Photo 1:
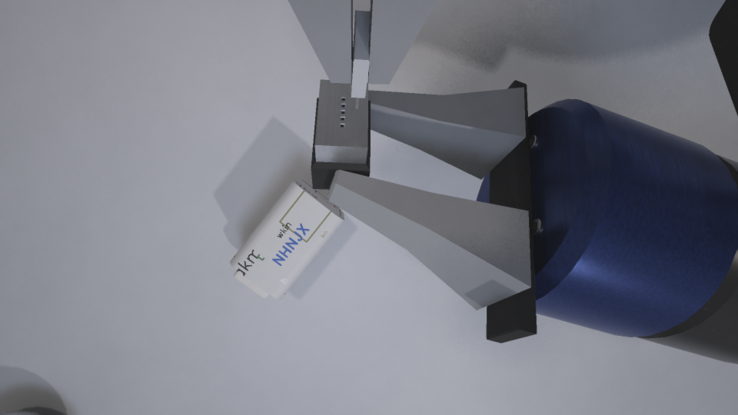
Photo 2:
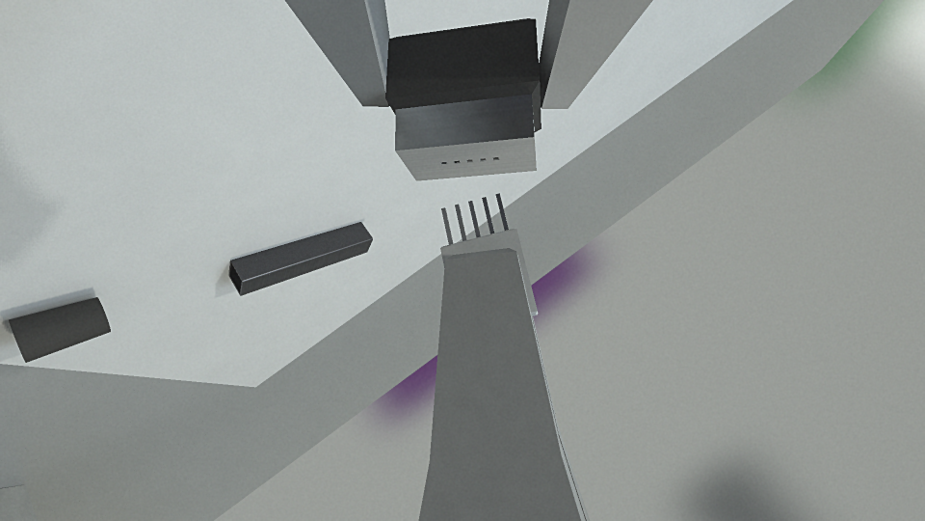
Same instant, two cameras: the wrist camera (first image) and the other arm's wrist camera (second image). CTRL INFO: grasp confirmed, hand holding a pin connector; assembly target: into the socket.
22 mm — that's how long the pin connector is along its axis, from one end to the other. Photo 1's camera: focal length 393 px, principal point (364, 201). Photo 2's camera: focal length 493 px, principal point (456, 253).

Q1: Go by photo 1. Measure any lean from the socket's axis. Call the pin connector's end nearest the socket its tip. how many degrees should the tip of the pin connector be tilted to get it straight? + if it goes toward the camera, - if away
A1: +11°

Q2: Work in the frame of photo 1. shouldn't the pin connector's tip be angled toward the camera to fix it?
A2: yes

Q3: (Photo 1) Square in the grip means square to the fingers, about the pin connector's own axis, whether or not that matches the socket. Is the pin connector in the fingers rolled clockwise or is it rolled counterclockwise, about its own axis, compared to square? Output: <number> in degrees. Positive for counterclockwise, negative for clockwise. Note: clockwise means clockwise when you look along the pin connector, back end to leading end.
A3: 0

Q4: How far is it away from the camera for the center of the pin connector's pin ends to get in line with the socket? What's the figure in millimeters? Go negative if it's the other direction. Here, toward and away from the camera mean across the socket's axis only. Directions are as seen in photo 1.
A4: 0.5

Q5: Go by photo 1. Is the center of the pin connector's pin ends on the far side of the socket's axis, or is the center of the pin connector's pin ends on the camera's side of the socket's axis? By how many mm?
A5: camera's side, 0.5 mm

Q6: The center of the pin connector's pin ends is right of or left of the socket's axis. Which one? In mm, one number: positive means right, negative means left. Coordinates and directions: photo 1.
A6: 3.8

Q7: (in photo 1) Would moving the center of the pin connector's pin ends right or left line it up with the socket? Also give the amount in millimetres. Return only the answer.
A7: left, 3.8 mm
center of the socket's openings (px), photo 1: (343, 111)
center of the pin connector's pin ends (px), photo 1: (357, 91)
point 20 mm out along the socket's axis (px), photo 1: (344, 59)
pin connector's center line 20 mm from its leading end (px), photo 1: (361, 42)
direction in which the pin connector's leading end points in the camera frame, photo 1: [-0.07, 0.29, 0.95]
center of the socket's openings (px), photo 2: (469, 161)
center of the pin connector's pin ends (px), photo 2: (470, 201)
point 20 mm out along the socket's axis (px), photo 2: (472, 262)
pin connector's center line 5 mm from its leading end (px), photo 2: (476, 227)
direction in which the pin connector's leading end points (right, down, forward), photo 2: [-0.20, -0.94, 0.26]
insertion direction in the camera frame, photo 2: [-0.02, -0.97, 0.23]
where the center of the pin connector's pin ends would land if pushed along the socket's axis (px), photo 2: (469, 152)
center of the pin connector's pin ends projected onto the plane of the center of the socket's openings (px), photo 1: (355, 114)

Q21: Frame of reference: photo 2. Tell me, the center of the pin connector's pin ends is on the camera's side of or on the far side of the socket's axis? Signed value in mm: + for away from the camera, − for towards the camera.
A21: -3.8

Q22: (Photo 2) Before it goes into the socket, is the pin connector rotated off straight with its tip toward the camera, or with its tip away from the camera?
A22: It's rotated with its tip away from the camera.

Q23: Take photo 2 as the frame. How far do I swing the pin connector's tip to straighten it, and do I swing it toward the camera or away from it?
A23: 2°, toward the camera
